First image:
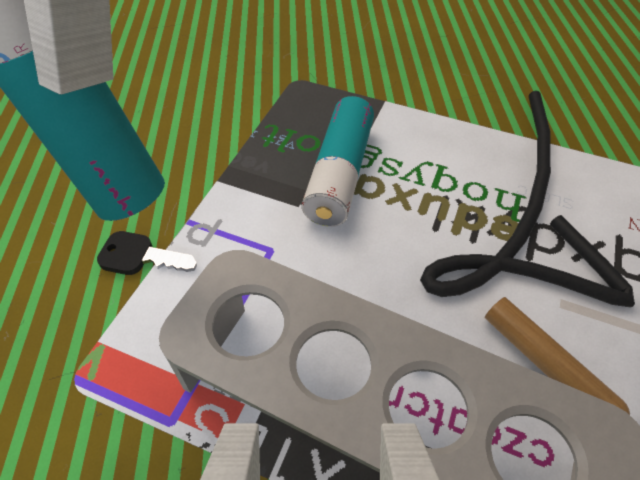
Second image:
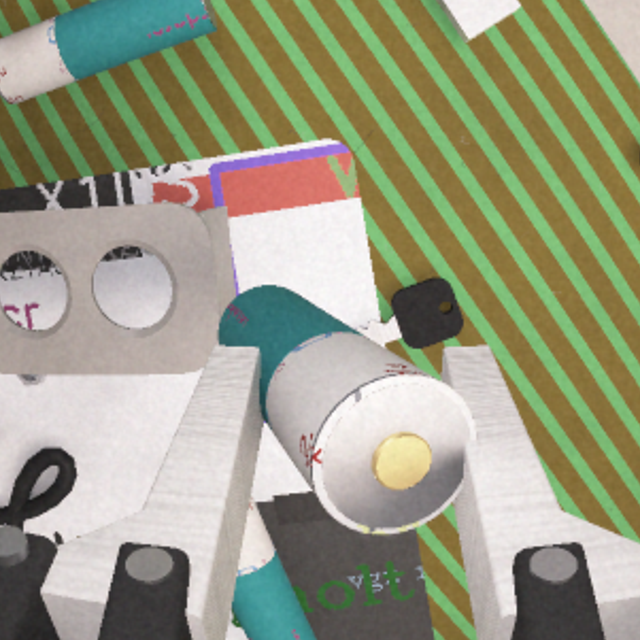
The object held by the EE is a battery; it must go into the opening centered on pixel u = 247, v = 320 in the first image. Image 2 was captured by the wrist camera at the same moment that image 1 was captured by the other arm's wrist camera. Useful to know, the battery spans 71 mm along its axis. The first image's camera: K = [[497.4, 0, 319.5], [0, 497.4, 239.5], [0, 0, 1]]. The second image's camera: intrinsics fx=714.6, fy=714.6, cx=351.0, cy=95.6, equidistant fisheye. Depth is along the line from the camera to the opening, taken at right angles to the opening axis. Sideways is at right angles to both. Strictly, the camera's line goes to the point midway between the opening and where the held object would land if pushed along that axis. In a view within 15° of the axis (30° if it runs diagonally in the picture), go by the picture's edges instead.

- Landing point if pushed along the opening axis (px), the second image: [282, 305]
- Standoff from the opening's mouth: 30.6 mm
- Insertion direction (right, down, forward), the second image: [0.00, 0.10, 1.00]

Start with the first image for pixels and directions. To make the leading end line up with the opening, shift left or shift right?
Right

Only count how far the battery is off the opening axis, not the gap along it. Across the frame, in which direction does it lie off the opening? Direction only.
left
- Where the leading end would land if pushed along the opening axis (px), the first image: [157, 258]
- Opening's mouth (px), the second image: [128, 289]
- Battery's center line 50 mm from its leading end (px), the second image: [344, 408]
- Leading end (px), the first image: [131, 196]
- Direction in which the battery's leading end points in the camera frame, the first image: [0.27, 0.71, 0.65]
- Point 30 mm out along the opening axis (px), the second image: [87, 311]

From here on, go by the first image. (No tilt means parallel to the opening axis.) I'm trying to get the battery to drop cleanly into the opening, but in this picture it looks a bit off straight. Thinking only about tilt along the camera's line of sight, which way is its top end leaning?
Away from the camera
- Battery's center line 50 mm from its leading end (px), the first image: [14, 24]
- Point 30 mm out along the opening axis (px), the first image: [236, 265]

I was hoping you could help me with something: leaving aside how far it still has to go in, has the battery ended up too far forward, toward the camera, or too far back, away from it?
back
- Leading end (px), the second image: [267, 333]

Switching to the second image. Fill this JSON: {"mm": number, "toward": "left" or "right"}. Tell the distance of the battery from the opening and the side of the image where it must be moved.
{"mm": 39.6, "toward": "left"}

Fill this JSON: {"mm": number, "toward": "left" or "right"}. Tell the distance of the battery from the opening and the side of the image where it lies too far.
{"mm": 39.6, "toward": "right"}
